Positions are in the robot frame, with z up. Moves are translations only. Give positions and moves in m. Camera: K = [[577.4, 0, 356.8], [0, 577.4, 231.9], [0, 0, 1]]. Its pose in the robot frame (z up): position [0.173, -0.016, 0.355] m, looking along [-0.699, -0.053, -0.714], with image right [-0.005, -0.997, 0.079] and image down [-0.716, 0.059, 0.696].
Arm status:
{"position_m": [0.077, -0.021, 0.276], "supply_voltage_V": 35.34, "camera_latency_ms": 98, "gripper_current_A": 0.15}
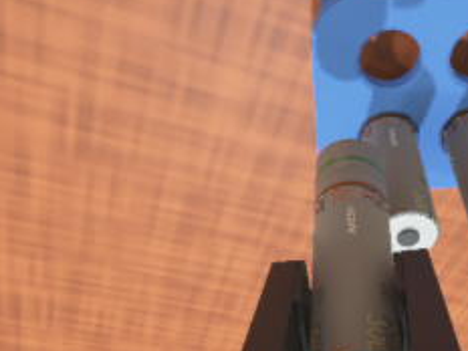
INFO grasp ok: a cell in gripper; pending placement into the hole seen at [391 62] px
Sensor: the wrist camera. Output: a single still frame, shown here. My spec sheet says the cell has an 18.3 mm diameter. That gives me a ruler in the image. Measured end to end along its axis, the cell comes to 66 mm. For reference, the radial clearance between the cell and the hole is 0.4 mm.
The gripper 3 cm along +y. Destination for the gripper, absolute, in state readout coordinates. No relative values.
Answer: [0.077, 0.009, 0.276]
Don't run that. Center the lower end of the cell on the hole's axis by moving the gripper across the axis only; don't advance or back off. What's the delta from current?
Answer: [0.010, -0.015, 0.000]
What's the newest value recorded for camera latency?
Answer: 98 ms
